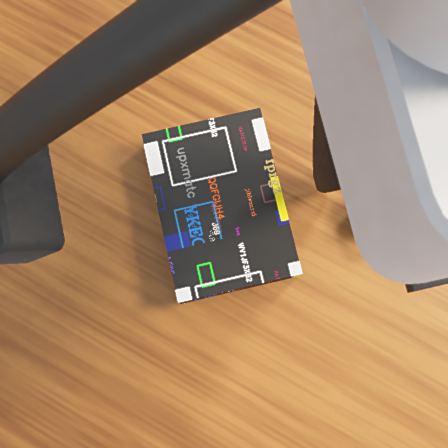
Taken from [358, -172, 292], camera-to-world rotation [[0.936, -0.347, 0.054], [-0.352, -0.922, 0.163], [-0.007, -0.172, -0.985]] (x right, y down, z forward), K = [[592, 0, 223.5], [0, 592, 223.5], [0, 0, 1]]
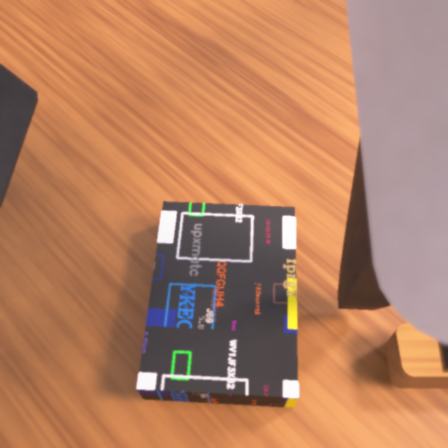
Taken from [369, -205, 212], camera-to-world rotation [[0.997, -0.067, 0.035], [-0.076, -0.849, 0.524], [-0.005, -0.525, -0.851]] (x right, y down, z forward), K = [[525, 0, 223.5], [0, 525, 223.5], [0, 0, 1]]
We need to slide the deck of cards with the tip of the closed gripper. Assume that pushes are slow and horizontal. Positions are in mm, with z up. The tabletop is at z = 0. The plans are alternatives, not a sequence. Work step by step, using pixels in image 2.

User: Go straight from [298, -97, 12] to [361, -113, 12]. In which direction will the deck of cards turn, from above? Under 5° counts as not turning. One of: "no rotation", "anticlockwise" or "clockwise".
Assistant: Center of mass: [223, 297]
Path: [41, 264] to [190, 289]
Looking along the push, its line passes 1 mm right of the center of mass.
That leaves almost no lever to turn it.
Answer: no rotation

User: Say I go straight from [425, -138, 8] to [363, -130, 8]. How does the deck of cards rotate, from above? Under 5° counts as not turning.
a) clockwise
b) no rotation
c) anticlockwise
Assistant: Center of mass: [223, 297]
Path: [353, 339] to [198, 331]
Looking along the push, its line passes 15 mm left of the center of mass.
Pushing on the left turns it clockwise.
Answer: a

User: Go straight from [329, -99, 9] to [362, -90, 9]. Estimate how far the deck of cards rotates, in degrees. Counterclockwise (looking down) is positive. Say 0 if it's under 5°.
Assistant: Center of mass: [223, 297]
Path: [114, 268] to [189, 244]
Looking along the push, its line passes 28 mm left of the center of mass.
Pushing on the left turns it clockwise.
Answer: -21
